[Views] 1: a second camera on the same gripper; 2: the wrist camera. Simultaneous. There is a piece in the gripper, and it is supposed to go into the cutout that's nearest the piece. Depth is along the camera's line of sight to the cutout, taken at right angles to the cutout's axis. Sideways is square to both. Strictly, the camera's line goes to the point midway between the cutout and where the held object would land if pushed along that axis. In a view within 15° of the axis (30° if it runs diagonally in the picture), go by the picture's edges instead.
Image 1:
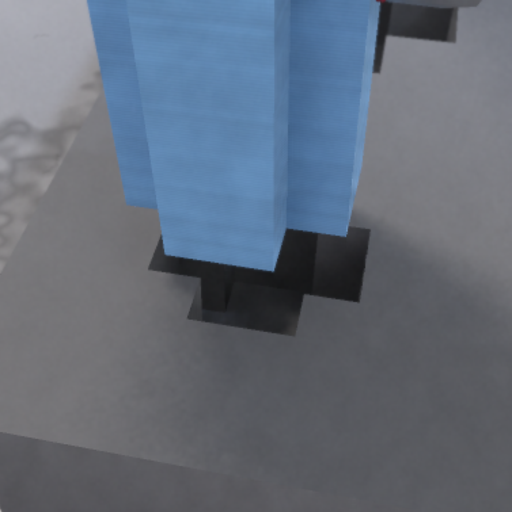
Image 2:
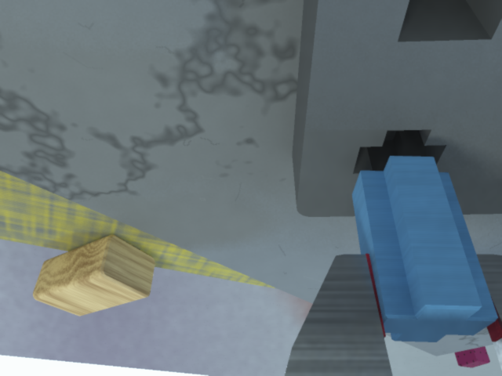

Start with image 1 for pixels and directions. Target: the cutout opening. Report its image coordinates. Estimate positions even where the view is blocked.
(261, 249)
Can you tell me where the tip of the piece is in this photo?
(246, 189)
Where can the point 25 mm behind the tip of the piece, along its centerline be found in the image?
(239, 4)
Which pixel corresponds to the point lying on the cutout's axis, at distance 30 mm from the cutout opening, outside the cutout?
(267, 50)
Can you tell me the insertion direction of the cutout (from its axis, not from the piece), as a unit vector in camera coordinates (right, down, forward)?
[0.00, 0.64, 0.77]
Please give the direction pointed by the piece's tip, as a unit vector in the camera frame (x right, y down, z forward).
[0.03, 0.63, 0.78]
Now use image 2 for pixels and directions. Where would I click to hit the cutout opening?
(397, 160)
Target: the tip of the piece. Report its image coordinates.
(397, 182)
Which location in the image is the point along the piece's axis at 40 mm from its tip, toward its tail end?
(426, 301)
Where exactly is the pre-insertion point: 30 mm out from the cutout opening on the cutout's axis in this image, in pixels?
(420, 235)
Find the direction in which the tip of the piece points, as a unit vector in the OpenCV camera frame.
[0.03, -0.80, 0.60]
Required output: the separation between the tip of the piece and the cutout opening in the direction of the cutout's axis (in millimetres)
10.0 mm
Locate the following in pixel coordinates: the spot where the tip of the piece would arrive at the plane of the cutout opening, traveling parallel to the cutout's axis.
(391, 159)
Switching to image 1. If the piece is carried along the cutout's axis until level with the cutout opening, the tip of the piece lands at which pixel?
(245, 245)
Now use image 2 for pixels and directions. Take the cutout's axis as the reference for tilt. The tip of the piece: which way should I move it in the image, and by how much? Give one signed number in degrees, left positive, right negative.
2°
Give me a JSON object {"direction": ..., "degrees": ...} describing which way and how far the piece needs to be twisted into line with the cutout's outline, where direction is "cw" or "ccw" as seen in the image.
{"direction": "ccw", "degrees": 2}
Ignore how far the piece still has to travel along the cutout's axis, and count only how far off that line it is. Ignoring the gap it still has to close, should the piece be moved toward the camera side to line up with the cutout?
No
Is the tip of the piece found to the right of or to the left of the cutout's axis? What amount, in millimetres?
Left, 2.0 mm
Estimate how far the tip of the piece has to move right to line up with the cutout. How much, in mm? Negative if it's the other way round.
2.0
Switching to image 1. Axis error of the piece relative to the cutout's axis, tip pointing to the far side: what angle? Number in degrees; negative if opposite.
1
